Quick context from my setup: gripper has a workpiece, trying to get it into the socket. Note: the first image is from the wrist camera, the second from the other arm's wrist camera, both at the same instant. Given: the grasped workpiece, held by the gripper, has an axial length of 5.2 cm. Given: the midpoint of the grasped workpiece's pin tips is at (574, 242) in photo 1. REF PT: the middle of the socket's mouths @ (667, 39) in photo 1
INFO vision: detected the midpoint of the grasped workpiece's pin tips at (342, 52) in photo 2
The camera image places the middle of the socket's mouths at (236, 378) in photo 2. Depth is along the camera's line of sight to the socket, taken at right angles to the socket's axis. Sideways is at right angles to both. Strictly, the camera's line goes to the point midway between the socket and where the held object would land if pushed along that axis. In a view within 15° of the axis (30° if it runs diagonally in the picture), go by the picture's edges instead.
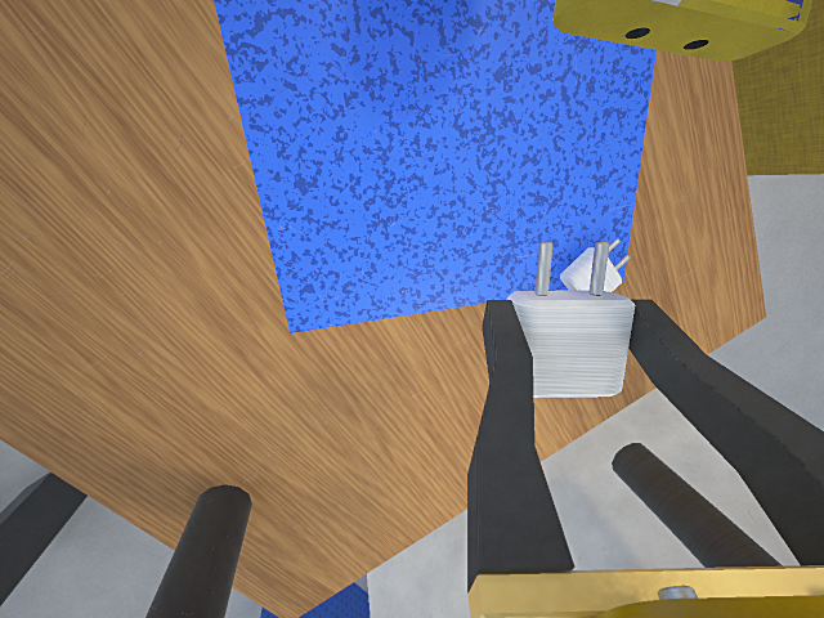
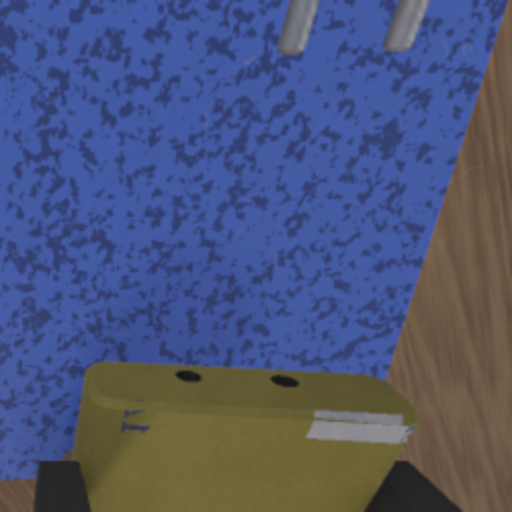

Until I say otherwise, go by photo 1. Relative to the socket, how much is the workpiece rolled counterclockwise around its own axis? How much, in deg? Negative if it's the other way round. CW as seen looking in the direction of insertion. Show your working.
Across its tip, its midline runs from (539, 242) to (608, 242)
Matched to the socket, that would run from (543, 242) to (603, 241)
So it's rolled about 13° counterclockwise
Answer: +13
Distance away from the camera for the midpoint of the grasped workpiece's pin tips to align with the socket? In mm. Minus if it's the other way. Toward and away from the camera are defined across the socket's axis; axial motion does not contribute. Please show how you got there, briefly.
Photo 1: tip at (574, 242), socket at (667, 39)
Photo 2: tip at (342, 52), socket at (236, 378)
Let g be the gap along the axis, d the offset away from photo 1's camera, and s the offset to the right in photo 1
s ≈ -15.7 mm
In photo 1 it looks 51.3 mm out along the axis: 0.93 g + 0.36 d + 0.02 s = 51.3
In photo 2 it looks -1.4 mm across the axis (right is positive): -0.91 d - 0.41 s = -1.4
Solving: g = 52.2 mm, d = 8.6 mm
Answer: -8.6
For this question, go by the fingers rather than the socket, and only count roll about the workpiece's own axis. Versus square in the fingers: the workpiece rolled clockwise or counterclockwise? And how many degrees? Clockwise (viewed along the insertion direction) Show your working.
Across its tip, its midline runs from (539, 242) to (608, 242)
Square in the fingers, that would run from (539, 242) to (608, 242)
So it's rolled about 0°
Answer: 0 degrees
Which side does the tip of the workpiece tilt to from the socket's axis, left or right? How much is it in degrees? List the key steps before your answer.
Tip at (574, 242)
50 mm back along its center line: (559, 380)
If it were straight, that would be at (555, 379)
The difference has a component of 3.9 px right
At about 2.97 px/mm, that's 3.9 / 2.97 = 1.3 mm
Its tail end leans asin(1.3 / 50) = 1° that way, so its tip points left
Answer: Left, 1 degree
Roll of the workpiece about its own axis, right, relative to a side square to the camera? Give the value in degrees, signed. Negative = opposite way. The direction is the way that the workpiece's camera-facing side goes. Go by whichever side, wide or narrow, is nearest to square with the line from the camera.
+26
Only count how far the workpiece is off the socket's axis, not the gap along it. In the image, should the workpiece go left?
No
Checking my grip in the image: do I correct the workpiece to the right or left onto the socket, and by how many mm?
Right, 15.7 mm
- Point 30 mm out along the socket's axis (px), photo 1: (645, 165)
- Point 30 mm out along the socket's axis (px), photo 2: (293, 218)
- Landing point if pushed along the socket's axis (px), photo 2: (240, 345)
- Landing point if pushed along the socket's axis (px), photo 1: (598, 64)
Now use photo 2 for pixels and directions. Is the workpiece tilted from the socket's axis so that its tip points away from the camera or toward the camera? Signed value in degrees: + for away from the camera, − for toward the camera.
+1
